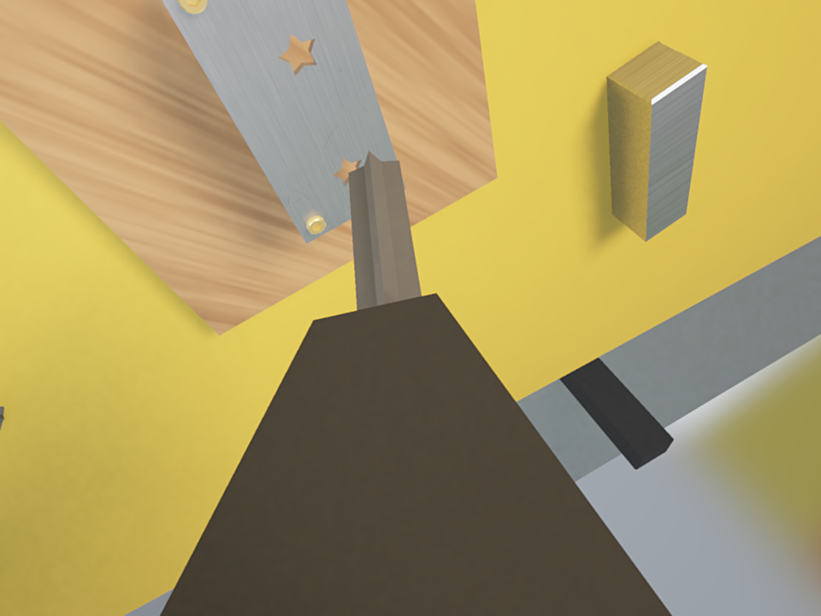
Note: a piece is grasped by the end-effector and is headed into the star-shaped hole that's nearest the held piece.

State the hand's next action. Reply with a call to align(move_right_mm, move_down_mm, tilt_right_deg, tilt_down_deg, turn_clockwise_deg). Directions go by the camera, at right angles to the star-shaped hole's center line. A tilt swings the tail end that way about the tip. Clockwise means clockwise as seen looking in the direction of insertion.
align(3.8, -0.5, 21, -2, -3)
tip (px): (375, 172)
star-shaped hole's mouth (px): (299, 54)
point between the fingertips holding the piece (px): (392, 348)
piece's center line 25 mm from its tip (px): (387, 271)
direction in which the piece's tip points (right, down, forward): [-0.11, -0.77, 0.63]
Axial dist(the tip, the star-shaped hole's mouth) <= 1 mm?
no
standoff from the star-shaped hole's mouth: 51.6 mm
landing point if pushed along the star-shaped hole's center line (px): (284, 60)
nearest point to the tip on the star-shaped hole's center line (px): (394, 164)
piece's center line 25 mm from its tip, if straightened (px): (444, 256)
